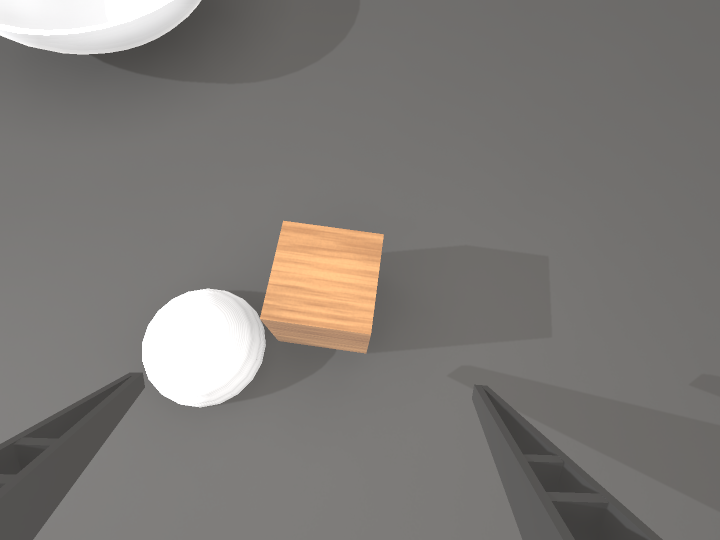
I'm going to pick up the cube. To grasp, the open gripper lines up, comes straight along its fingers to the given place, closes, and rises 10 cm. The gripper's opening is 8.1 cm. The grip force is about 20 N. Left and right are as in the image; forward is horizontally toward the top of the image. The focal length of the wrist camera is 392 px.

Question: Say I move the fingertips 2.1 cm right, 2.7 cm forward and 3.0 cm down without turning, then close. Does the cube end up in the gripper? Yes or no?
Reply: Yes

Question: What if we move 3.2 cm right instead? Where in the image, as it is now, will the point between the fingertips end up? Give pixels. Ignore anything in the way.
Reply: (439, 386)

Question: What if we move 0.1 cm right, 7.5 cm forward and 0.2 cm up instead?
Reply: (322, 136)

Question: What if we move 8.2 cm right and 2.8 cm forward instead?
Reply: (608, 281)

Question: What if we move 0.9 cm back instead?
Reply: (307, 426)
